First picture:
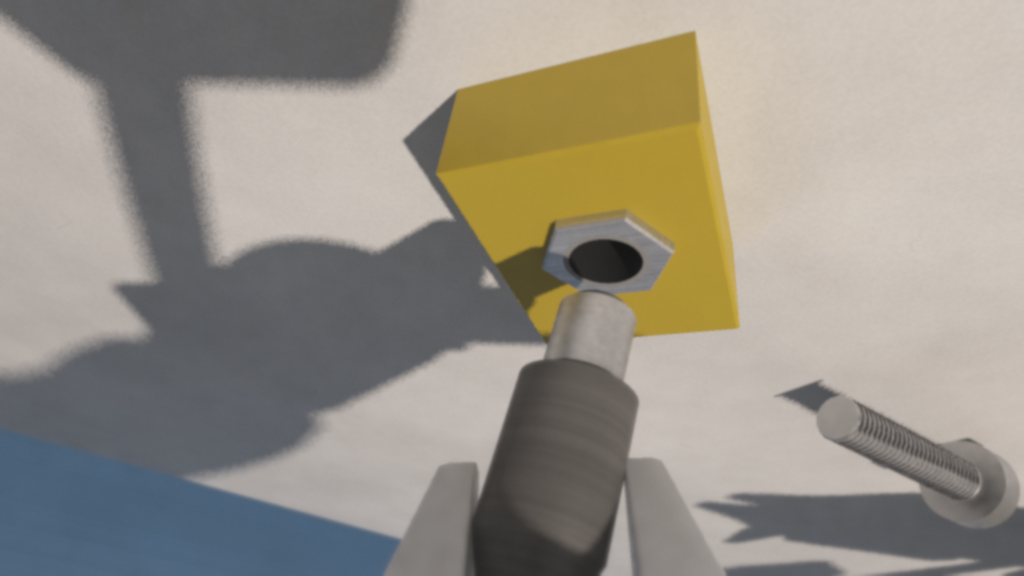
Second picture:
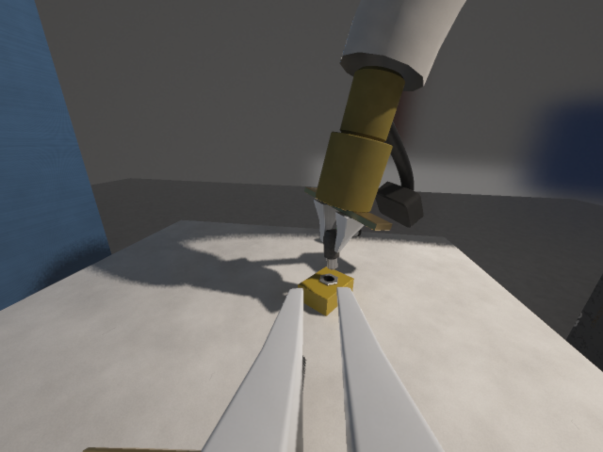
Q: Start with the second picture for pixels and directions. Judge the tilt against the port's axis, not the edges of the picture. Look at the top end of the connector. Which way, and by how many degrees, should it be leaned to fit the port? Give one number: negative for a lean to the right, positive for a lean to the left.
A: -6°
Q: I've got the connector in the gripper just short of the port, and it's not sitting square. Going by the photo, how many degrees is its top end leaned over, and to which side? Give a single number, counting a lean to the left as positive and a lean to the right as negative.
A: 6°
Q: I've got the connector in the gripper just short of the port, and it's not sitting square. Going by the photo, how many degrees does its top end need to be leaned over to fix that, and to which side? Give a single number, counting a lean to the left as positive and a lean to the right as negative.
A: -6°
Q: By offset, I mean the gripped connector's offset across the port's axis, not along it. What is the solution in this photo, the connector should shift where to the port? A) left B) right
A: A
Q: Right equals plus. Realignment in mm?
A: -2.9 mm
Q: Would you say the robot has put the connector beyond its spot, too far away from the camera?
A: Yes
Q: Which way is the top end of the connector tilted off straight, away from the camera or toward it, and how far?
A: Away from the camera, 7 degrees
